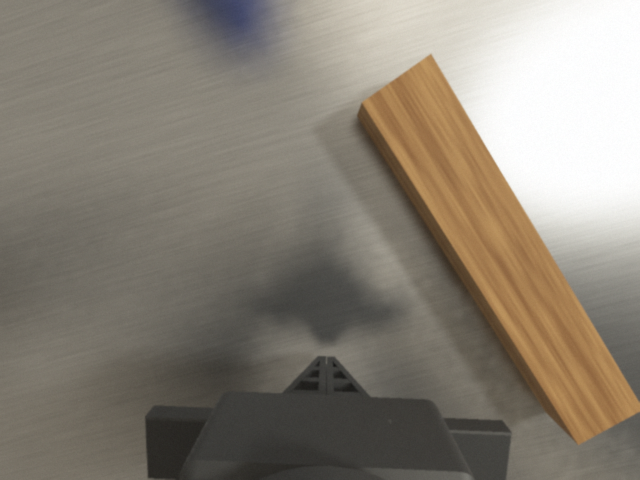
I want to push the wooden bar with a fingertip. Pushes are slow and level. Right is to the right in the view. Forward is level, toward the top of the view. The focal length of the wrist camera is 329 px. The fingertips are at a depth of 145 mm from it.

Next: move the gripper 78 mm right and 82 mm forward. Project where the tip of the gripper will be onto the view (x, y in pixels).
(520, 173)

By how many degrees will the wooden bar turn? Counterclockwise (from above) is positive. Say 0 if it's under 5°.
-30

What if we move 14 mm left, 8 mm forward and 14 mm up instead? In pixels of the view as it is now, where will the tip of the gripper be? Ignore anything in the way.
(291, 360)
